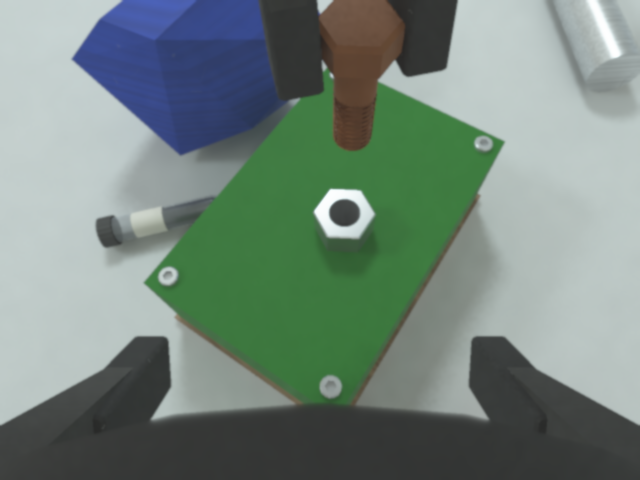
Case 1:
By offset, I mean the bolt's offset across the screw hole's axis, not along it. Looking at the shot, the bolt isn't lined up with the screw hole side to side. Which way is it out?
Right
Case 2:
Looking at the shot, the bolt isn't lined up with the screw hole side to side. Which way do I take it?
Left
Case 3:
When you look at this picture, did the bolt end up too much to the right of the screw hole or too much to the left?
right
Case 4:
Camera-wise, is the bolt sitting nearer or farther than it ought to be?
nearer
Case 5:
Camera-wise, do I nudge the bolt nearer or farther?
farther
